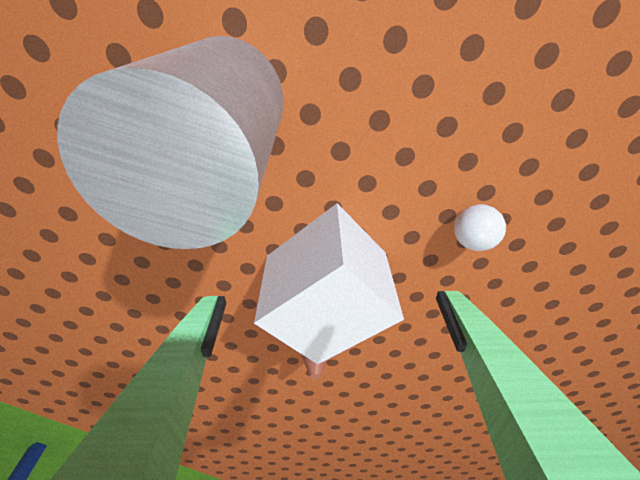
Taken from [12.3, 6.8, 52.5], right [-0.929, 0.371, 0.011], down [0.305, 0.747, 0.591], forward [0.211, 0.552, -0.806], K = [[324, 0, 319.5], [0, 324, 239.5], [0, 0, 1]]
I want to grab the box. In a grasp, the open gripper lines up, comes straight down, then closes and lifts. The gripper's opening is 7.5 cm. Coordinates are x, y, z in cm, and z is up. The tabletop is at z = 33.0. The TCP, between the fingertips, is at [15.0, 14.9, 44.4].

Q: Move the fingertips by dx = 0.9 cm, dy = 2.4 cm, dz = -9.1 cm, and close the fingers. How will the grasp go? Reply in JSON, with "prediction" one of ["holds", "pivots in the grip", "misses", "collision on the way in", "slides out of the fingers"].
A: {"prediction": "slides out of the fingers"}

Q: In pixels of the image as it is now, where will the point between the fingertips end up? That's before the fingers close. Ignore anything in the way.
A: [325, 219]

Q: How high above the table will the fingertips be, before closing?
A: 2.3 cm
